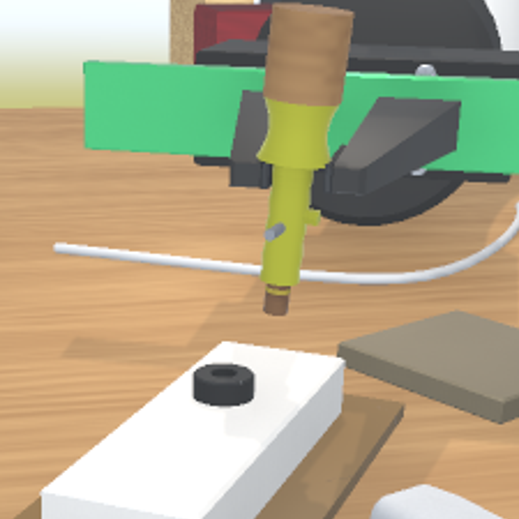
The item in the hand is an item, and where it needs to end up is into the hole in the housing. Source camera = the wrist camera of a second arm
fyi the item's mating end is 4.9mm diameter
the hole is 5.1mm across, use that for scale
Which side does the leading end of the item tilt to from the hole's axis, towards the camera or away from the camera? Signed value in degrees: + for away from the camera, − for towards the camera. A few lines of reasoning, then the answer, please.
If it were straight, the item would be seen about 73° from end-on
It's seen about 72° from end-on
Its rear end leans 73 - 72 = 1° towards the camera, so its leading end points away from the camera
=> 1
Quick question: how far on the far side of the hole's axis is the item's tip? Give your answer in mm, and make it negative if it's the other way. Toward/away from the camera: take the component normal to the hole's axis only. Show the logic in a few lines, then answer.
Leading end at (275, 312), hole at (223, 372)
Gap along the axis ≈ 9.8 mm
Pushed straight in, it lands at (273, 359)
Its miss has a component of 14.4 px away from the camera
Scale that way ≈ 1.71 px/mm
Offset = 14.4 / 1.71 = 8.4 mm
=> 8.4
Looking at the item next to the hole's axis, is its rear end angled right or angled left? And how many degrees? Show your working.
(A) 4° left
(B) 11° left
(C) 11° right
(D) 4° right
Leading end at (275, 312)
50 mm back along its center line: (309, 43)
If it were straight, that would be at (287, 41)
The difference has a component of 21.9 px right
At about 5.62 px/mm, that's 21.9 / 5.62 = 3.9 mm
Its rear end leans asin(3.9 / 50) = 4° that way, so its leading end points left
=> D
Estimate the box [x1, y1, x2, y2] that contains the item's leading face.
[262, 308, 287, 316]
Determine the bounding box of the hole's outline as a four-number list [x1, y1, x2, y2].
[210, 368, 236, 377]
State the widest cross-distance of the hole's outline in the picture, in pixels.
26
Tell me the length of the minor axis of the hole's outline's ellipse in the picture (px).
9
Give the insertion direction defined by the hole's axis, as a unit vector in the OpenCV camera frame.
[-0.02, 0.90, 0.43]
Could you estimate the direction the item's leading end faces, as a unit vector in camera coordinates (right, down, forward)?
[-0.09, 0.89, 0.45]
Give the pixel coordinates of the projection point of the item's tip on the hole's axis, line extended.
(225, 323)
